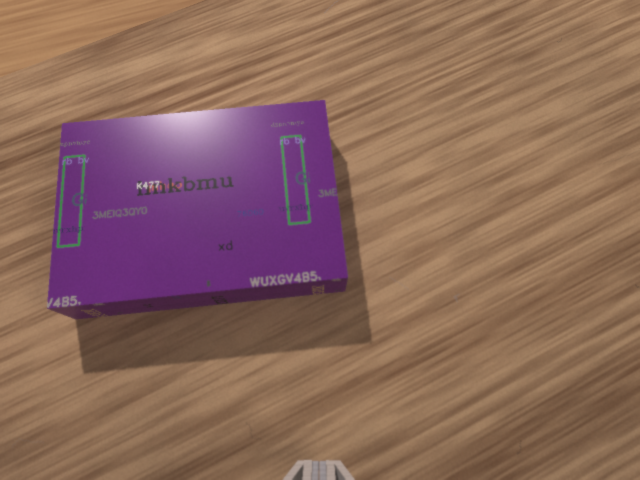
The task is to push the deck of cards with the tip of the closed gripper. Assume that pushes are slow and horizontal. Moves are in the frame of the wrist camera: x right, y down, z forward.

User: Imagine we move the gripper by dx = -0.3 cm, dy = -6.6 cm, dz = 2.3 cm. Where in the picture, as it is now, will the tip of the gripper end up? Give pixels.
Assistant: [308, 232]

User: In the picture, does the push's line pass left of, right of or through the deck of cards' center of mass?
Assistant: Right of it

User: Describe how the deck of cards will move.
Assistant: It slides, and turns counterclockwise by about 15° (seen from above).
